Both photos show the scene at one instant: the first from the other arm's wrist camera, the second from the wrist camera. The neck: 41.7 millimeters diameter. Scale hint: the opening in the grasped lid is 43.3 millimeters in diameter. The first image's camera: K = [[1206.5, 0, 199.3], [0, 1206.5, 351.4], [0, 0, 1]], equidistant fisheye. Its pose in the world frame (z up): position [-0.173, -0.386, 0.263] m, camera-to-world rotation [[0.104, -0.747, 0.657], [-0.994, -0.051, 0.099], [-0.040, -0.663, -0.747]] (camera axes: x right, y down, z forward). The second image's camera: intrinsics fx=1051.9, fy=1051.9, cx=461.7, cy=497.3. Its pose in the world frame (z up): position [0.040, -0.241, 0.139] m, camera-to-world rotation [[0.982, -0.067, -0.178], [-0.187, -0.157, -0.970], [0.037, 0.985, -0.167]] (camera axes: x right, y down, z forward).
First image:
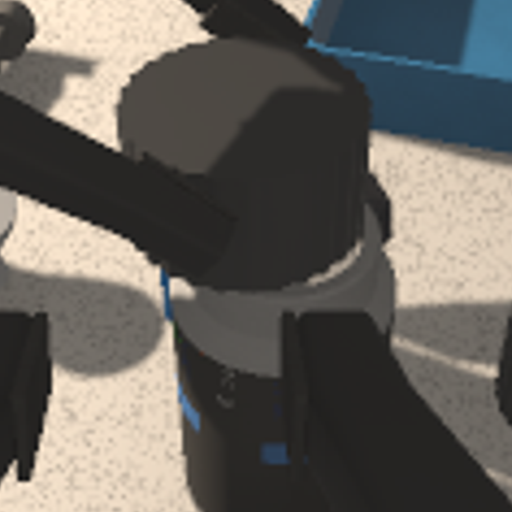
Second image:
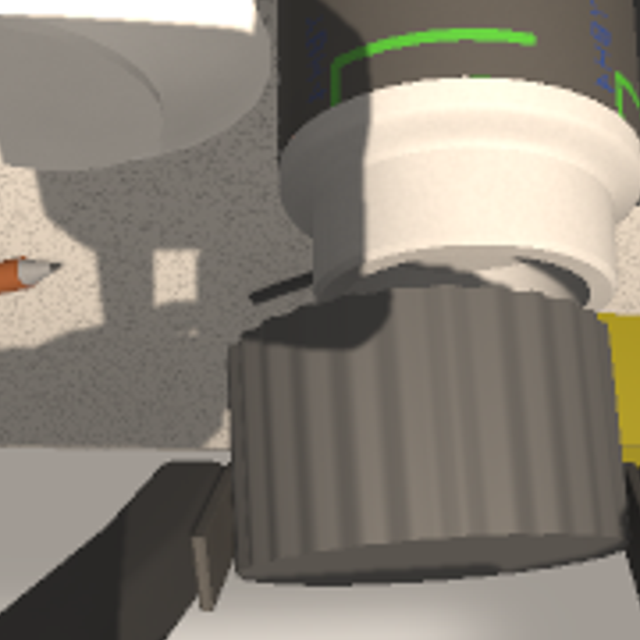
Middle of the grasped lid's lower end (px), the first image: (244, 211)
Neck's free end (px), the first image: (284, 230)
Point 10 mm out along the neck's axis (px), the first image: (284, 195)
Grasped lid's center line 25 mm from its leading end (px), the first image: (244, 111)
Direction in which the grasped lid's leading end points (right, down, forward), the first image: [0.03, 0.69, 0.72]
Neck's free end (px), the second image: (466, 303)
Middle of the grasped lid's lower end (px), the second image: (419, 355)
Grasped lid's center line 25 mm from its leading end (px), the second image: (434, 546)
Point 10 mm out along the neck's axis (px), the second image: (469, 373)
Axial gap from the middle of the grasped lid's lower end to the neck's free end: 0.0094 m
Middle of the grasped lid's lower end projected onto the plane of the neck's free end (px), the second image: (417, 286)
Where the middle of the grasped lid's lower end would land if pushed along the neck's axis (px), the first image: (245, 245)
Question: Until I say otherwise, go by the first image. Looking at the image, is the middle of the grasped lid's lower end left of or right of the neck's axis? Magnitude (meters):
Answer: Left, 0.0082 m
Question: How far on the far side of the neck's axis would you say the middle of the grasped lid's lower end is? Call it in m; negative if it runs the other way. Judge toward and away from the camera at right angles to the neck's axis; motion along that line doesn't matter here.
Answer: -0.0045
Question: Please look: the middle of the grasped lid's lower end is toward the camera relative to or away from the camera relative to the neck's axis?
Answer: Toward
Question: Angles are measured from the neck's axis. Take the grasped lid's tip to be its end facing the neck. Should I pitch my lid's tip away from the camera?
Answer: Yes.
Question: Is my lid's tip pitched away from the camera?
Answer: No.
